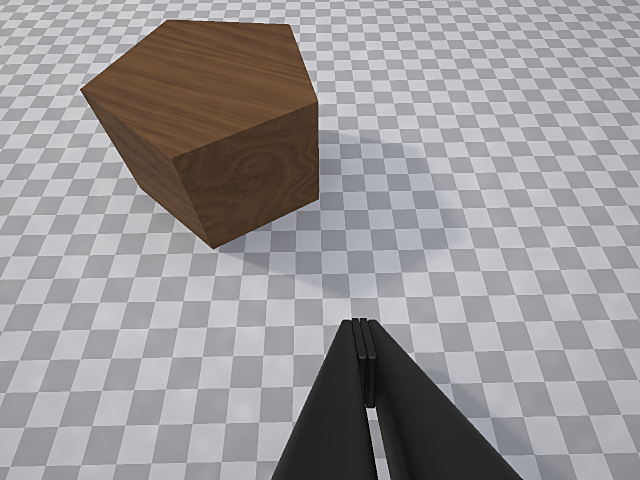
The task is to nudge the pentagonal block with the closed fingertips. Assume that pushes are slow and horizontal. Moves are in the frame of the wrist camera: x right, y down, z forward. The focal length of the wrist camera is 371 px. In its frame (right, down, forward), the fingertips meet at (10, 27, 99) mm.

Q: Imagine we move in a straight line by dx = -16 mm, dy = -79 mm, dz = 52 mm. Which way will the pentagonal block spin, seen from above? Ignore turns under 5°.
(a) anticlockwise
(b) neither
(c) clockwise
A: a

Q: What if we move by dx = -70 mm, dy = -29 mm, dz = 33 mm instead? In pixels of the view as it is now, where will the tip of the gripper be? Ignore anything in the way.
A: (153, 233)

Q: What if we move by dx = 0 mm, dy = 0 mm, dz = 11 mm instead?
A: (354, 329)

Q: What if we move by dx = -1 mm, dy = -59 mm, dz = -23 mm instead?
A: (367, 83)
